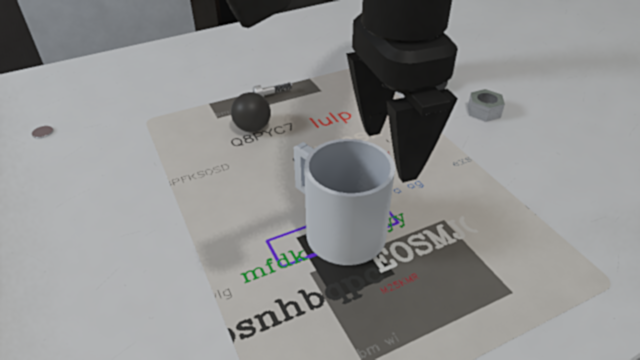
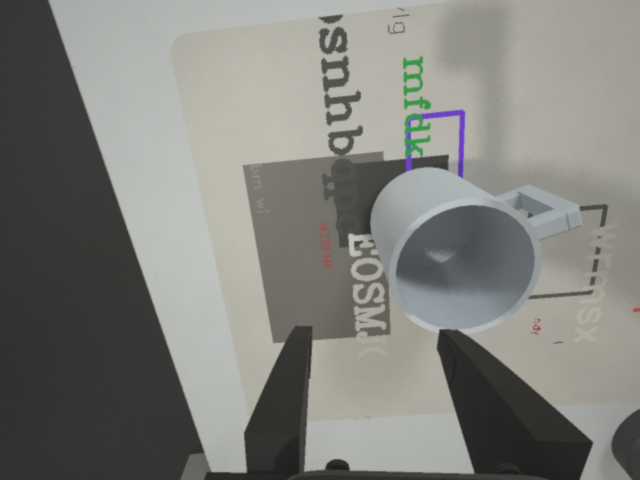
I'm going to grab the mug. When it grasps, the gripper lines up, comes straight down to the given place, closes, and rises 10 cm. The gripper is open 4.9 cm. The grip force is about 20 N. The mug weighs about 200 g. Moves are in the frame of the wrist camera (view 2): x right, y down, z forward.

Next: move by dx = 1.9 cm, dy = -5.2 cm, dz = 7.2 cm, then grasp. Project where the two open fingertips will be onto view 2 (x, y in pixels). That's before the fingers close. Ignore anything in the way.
[347, 216] and [430, 217]

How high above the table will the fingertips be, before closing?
4.4 cm

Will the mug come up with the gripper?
Yes.
